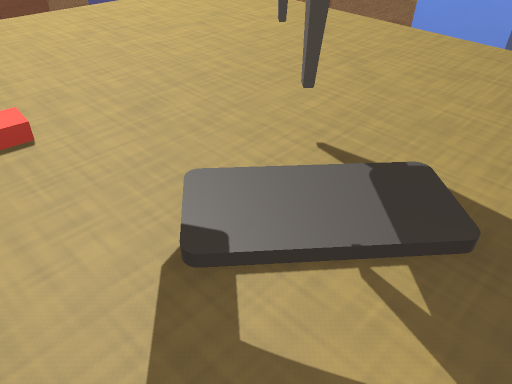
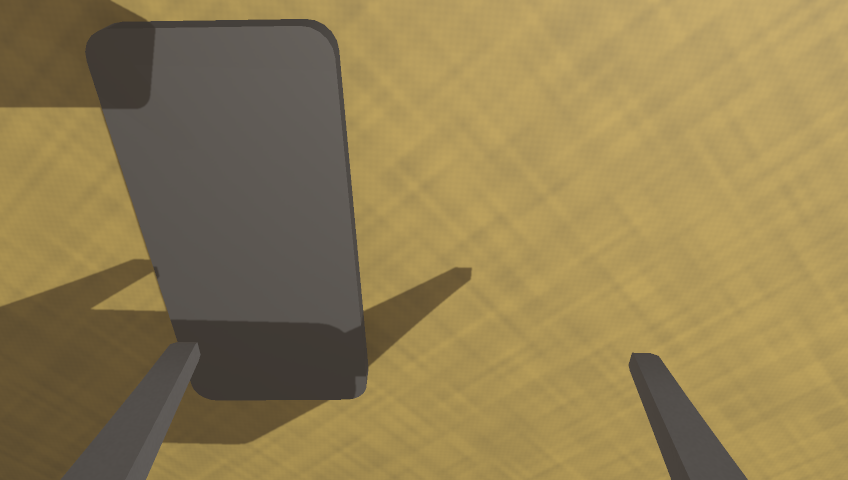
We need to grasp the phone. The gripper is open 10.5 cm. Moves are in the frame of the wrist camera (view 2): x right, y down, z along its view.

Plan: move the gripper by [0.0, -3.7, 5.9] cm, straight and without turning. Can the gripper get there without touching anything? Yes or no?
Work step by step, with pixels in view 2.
Path of the gripper's tip: [415, 353] to [419, 212]
Height above the table: 7.2 cm to 0.3 cm
After 6.4 cm, a finger hits the phone at [262, 221].
Answer: No

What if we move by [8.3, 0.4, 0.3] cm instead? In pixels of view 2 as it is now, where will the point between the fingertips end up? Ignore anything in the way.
[749, 365]
